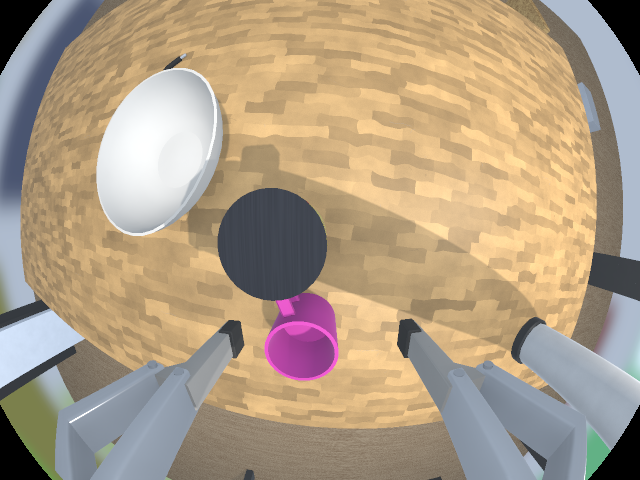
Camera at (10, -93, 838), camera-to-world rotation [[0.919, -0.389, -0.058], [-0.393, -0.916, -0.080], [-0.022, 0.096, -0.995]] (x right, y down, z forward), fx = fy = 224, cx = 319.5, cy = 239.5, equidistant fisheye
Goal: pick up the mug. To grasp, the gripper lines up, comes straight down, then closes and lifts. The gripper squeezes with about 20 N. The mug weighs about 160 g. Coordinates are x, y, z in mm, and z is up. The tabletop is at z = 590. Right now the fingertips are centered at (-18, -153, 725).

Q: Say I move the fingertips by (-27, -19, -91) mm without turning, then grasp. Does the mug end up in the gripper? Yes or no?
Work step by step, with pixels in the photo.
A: Open fingertips: (259, 313) and (350, 314)
Their height above the table: 44 mm
Way in: clear.
The fingers overlap it by 32 mm from their tips.
Width at the pads: 57 mm
Once gripped, the pads press on it about 20° from head-on.
Weight: about 160 g
Center of mass: (302, 326), 21 mm horizontally from the middle of where it's gripped
The pads can hold that.
Answer: Yes

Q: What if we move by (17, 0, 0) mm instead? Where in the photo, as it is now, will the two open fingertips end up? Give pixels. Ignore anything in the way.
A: (266, 326) and (423, 320)

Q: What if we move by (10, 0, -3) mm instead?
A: (257, 327) and (410, 323)

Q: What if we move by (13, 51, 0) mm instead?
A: (221, 247) and (391, 245)

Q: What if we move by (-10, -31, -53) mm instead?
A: (270, 337) and (378, 336)

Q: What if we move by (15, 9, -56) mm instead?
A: (276, 285) and (390, 283)

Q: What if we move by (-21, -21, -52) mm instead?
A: (254, 331) and (362, 332)

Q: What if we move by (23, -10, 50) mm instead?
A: (262, 397) and (478, 375)

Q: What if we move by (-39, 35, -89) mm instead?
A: (226, 270) and (318, 271)
